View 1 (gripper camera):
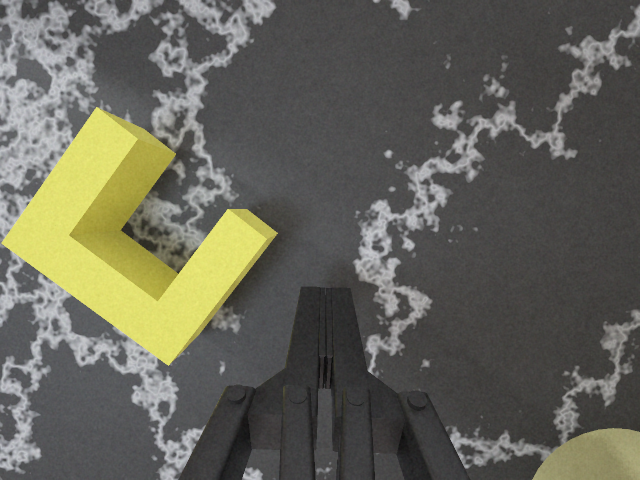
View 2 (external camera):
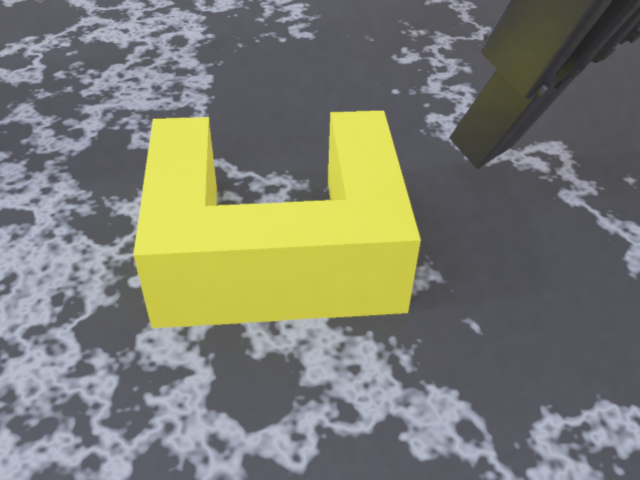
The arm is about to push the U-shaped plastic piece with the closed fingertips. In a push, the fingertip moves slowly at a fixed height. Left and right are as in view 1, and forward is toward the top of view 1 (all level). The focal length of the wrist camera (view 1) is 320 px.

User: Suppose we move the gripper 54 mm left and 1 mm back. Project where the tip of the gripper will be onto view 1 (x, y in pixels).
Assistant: (190, 304)

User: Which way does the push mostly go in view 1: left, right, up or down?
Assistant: left

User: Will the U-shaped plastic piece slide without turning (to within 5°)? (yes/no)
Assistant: no
